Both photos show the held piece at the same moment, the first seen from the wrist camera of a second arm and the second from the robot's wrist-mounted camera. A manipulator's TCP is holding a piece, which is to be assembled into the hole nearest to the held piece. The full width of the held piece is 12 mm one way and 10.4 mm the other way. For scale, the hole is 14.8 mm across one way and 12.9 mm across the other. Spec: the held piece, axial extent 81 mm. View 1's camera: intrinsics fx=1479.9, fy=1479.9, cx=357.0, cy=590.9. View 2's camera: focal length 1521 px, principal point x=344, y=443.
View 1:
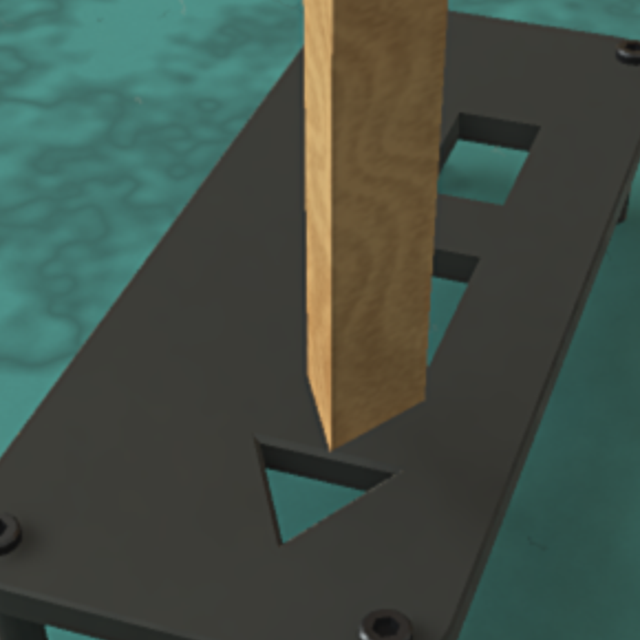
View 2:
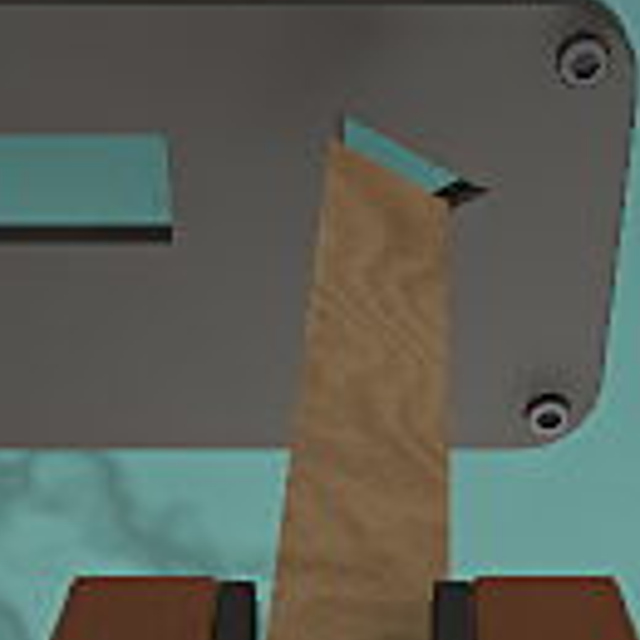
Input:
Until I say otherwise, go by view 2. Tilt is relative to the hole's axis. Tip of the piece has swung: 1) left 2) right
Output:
2

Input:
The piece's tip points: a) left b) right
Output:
b

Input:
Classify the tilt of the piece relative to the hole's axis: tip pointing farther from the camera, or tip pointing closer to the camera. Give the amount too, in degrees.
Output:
0°

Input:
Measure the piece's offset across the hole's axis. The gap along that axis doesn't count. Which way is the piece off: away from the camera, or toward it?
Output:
toward

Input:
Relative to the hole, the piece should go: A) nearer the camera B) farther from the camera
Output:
B

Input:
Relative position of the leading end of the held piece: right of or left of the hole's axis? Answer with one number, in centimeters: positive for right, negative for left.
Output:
-0.2

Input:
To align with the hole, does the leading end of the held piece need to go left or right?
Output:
Right

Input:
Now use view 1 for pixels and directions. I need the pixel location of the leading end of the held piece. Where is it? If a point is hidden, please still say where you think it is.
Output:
x=354, y=407

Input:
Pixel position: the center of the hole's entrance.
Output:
x=312, y=481

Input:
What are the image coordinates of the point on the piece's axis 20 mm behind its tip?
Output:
x=357, y=224

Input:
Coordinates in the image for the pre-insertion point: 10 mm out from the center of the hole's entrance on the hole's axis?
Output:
x=310, y=404

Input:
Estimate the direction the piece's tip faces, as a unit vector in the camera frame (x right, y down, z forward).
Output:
[-0.01, 0.71, 0.71]

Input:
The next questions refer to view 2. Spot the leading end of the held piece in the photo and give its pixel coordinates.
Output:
x=369, y=199

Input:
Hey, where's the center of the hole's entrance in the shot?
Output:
x=389, y=190

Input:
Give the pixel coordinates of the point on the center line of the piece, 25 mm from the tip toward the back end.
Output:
x=357, y=353

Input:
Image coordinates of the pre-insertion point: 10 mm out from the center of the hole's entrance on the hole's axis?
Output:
x=391, y=241

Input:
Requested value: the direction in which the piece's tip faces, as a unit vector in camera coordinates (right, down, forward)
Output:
[0.05, -0.60, 0.80]

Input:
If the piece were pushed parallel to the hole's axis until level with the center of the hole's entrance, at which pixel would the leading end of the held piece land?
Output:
x=368, y=154

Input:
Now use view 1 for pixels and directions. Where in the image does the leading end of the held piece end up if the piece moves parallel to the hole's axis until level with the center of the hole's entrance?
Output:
x=354, y=476
